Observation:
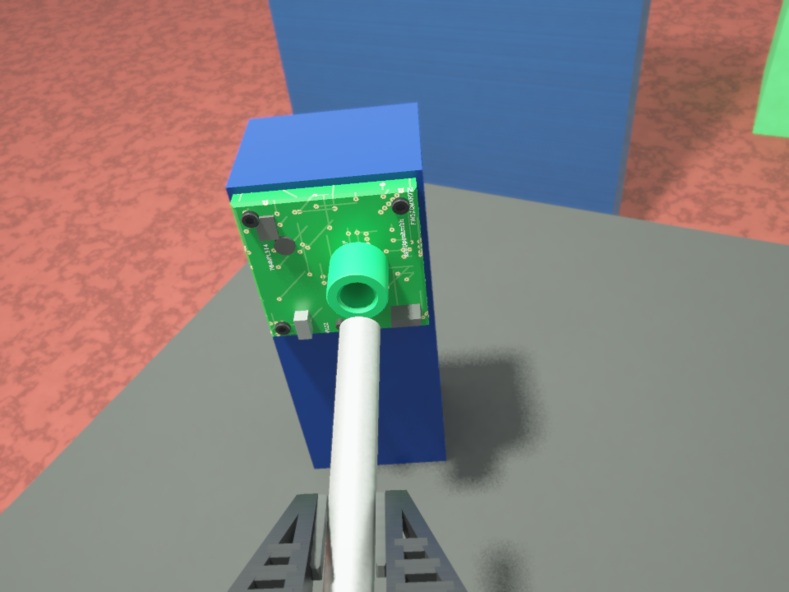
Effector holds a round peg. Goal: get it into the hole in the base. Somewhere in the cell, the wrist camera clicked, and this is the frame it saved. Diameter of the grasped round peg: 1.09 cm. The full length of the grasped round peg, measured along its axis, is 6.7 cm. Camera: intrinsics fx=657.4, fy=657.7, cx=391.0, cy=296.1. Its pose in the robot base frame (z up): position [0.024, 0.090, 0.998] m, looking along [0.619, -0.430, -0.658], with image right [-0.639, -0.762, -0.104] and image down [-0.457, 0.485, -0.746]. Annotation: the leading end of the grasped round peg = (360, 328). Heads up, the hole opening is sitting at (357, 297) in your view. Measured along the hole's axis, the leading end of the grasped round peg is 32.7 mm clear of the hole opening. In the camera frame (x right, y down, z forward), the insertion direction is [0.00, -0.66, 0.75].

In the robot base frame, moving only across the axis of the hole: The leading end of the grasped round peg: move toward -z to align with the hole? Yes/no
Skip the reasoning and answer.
Yes
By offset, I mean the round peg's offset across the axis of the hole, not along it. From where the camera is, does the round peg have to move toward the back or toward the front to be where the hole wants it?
back
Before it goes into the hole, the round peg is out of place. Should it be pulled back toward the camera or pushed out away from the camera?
Pushed out
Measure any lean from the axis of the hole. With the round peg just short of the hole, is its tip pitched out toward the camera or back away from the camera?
Out toward the camera
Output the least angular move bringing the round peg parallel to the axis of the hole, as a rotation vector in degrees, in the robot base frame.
[8, 10, 2]
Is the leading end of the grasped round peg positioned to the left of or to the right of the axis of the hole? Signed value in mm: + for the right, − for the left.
+1.3
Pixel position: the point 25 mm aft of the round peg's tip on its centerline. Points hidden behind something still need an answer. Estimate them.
(356, 413)
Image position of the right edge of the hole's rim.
(374, 298)
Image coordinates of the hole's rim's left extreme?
(339, 297)
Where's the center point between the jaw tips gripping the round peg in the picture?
(352, 499)
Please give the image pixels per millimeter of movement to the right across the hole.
3.1
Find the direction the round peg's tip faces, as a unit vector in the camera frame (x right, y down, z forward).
[0.01, -0.81, 0.59]
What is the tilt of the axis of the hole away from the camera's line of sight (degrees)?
41.6
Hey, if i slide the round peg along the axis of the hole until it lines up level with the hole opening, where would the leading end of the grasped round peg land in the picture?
(363, 253)
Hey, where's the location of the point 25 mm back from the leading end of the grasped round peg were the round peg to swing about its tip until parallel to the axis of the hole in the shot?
(356, 400)
